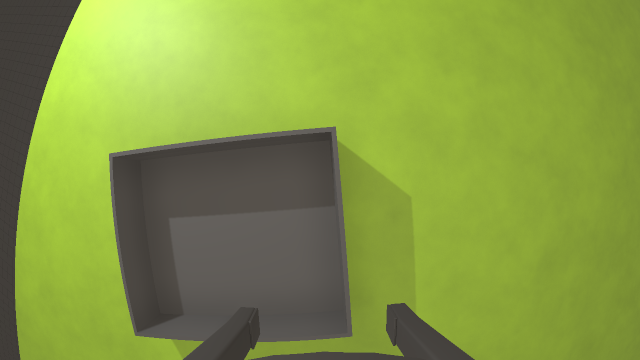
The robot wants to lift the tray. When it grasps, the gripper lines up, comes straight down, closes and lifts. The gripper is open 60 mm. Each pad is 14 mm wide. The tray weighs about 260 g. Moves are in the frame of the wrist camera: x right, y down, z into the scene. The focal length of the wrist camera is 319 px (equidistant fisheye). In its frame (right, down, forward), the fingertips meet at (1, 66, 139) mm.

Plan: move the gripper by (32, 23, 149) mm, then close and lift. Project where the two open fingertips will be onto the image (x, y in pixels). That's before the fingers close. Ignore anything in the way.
(323, 276) and (386, 273)

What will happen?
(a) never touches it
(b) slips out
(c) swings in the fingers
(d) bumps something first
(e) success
e
